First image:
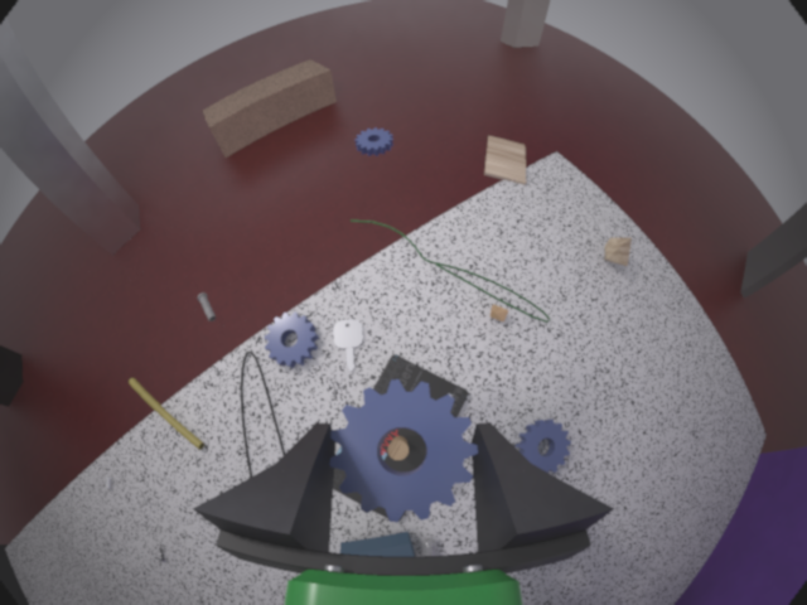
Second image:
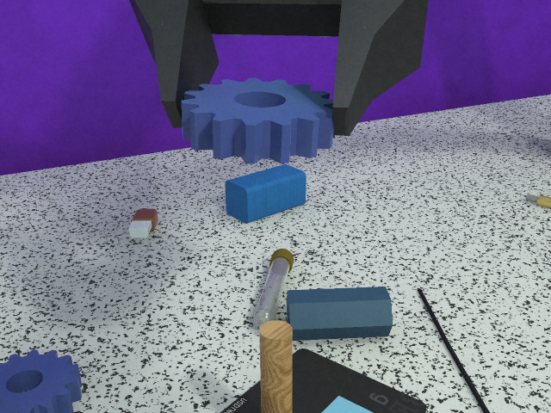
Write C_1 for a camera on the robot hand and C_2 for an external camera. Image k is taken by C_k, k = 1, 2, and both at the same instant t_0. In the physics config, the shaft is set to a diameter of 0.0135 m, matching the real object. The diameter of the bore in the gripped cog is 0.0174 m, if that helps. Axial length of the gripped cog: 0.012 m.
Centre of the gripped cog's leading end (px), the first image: (404, 450)
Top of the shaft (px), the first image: (398, 450)
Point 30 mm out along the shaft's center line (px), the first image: (397, 455)
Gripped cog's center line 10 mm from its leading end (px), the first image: (402, 451)
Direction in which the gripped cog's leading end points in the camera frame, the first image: [0.06, 0.44, 0.90]
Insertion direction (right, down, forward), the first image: [0.00, 0.38, 0.92]
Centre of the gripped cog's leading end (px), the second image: (259, 134)
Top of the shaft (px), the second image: (275, 329)
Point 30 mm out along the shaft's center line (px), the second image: (275, 264)
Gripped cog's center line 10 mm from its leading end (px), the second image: (259, 105)
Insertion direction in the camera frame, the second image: [0.01, 0.92, 0.40]
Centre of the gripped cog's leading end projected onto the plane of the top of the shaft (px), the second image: (263, 339)
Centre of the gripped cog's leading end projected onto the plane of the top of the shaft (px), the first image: (403, 438)
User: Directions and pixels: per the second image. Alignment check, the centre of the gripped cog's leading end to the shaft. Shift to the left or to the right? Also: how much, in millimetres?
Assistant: 5.2 mm right
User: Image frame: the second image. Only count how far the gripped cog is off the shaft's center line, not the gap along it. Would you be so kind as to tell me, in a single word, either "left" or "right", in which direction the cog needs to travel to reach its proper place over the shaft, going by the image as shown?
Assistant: right
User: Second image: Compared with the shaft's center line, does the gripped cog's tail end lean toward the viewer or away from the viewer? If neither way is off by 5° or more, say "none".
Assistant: none
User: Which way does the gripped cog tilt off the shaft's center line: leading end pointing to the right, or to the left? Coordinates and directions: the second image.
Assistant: Left
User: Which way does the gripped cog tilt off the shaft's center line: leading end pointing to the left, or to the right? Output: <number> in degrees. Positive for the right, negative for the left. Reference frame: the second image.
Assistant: -2
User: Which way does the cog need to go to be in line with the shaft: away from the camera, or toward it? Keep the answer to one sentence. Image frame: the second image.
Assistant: It needs to go away from the camera.
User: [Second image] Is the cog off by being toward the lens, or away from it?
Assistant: Toward the lens, 6.7 mm.
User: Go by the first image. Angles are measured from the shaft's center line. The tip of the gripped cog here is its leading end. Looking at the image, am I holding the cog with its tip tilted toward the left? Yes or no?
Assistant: No
